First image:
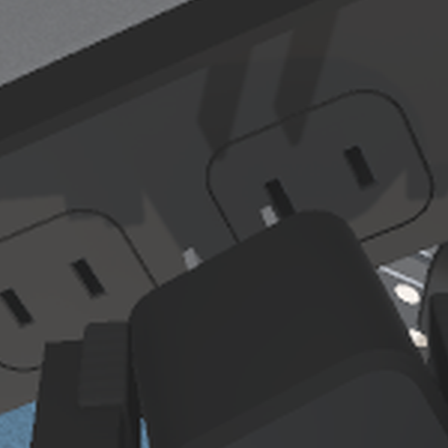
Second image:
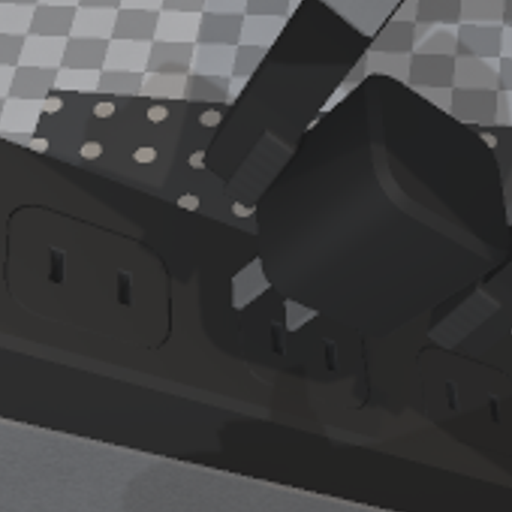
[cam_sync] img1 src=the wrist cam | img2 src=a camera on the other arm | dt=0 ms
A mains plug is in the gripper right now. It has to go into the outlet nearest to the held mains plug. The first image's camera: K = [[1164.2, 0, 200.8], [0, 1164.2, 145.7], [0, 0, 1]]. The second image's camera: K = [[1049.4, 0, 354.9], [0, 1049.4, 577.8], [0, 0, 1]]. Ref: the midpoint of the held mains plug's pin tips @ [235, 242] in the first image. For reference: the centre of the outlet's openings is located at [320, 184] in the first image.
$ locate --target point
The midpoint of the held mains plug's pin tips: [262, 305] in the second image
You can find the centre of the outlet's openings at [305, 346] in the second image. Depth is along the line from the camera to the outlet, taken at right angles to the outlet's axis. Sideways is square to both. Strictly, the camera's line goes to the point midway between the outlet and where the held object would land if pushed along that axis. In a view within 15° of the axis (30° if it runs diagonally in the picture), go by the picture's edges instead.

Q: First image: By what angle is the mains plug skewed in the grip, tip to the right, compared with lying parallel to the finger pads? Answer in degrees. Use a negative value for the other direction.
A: -8.8
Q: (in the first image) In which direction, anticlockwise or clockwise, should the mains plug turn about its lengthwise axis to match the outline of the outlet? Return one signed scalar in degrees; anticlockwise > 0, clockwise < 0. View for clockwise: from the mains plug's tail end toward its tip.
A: -2.3
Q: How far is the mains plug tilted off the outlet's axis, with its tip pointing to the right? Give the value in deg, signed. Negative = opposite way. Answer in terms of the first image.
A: -8.8
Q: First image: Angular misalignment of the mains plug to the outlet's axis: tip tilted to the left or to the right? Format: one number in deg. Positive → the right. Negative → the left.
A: -8.8
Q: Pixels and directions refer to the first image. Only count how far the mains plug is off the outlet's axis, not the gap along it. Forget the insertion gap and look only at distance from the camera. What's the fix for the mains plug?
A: Move it toward the camera.
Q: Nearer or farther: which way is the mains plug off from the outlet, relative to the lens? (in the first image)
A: Farther
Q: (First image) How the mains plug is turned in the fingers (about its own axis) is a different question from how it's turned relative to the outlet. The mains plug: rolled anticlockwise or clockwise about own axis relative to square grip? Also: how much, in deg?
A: 22.4° anticlockwise
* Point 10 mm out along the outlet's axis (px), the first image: [327, 221]
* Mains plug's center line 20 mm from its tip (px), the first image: [265, 327]
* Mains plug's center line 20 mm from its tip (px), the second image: [331, 253]
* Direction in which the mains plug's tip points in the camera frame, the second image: [-0.68, 0.29, 0.67]
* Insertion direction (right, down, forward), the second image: [-0.56, 0.38, 0.74]
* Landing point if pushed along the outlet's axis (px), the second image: [244, 325]
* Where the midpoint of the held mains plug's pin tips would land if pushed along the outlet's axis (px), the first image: [233, 217]
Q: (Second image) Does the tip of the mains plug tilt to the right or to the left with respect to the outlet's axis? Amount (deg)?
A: 8.6° left
